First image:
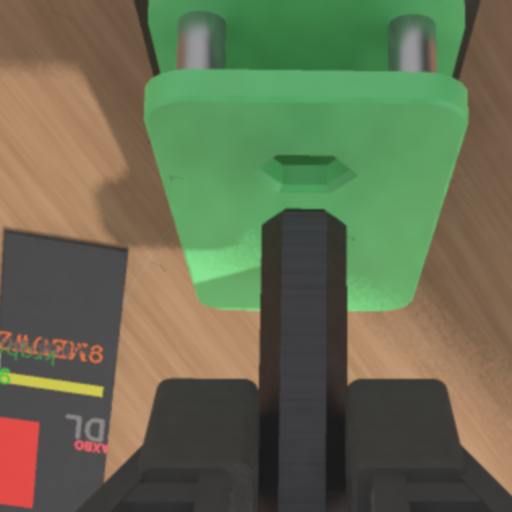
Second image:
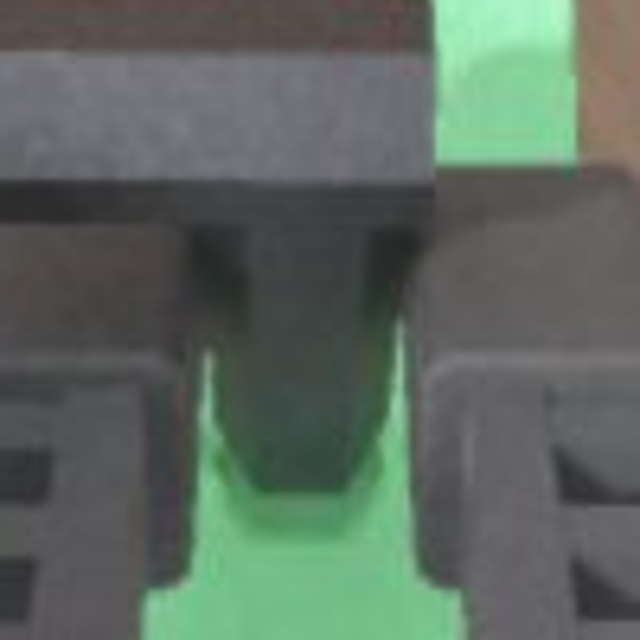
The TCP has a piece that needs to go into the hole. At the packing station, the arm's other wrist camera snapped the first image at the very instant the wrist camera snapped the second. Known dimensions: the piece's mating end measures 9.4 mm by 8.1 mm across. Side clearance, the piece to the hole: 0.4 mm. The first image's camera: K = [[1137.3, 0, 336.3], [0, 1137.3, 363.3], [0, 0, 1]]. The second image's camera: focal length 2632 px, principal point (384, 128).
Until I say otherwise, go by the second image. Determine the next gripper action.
It's lined up and straight, so slide it straight in.
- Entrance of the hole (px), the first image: (304, 174)
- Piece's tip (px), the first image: (304, 220)
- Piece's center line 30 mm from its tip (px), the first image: (302, 492)
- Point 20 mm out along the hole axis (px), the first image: (303, 348)
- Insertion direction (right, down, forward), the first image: [0.00, -0.97, 0.24]
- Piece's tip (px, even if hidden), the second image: (300, 423)
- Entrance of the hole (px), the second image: (300, 452)
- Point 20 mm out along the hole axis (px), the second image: (301, 340)
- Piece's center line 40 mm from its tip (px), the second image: (307, 139)
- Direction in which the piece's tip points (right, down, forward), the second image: [-0.04, 0.38, 0.92]
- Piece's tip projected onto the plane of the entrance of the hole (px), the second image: (300, 450)
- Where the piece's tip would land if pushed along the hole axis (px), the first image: (304, 175)
